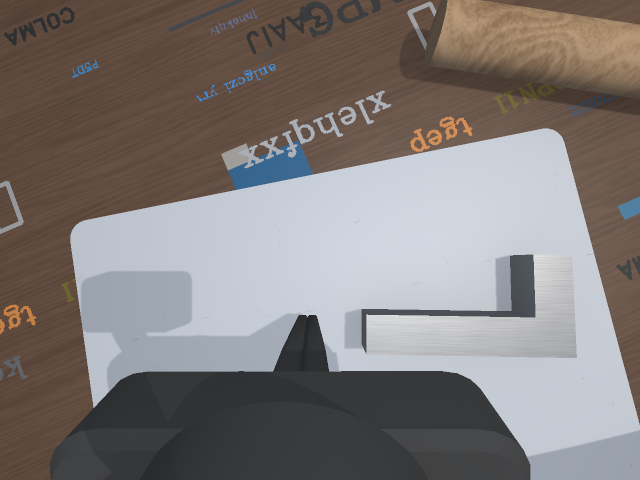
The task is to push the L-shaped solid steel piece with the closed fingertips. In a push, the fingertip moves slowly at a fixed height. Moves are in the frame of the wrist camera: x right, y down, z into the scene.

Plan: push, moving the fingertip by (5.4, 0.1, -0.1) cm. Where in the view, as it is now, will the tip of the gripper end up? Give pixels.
(407, 321)

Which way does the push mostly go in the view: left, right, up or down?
right

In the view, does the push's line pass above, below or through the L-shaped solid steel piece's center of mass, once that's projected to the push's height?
Through it

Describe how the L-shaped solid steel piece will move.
It slides along with almost no turn.
